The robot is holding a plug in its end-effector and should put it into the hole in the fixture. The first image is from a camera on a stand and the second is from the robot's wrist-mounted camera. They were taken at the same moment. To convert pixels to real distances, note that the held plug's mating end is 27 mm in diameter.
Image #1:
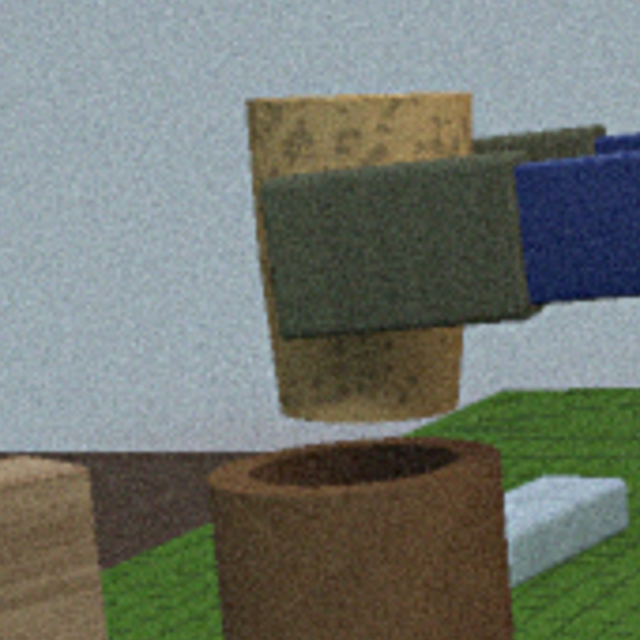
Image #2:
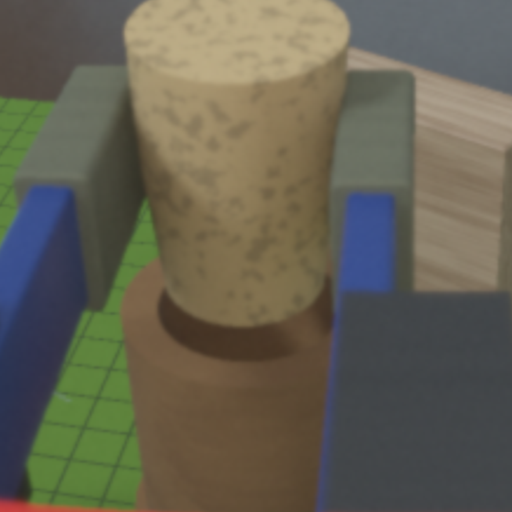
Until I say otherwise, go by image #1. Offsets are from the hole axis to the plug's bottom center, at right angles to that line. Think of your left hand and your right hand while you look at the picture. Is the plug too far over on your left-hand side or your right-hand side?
It's too far over on the right-hand side.

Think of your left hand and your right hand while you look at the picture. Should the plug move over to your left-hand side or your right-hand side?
It should move over to the left-hand side.

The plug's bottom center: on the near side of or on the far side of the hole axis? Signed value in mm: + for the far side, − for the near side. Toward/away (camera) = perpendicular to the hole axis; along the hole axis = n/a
-1

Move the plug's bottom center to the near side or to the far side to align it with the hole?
Far side

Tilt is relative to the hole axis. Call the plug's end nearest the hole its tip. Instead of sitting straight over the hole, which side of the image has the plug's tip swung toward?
Left

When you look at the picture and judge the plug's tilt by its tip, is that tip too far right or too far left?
The tip is too far left.
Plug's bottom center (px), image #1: (369, 408)
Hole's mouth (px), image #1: (353, 464)
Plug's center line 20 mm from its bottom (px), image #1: (364, 253)
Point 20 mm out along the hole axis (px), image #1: (340, 312)
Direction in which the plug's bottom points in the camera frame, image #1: [0.03, 0.98, 0.21]
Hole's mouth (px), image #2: (249, 303)
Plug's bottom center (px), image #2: (244, 274)
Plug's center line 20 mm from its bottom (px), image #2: (240, 157)
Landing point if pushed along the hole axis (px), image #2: (247, 315)
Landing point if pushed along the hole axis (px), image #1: (374, 464)

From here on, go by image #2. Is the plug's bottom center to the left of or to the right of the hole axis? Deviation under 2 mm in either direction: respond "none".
none
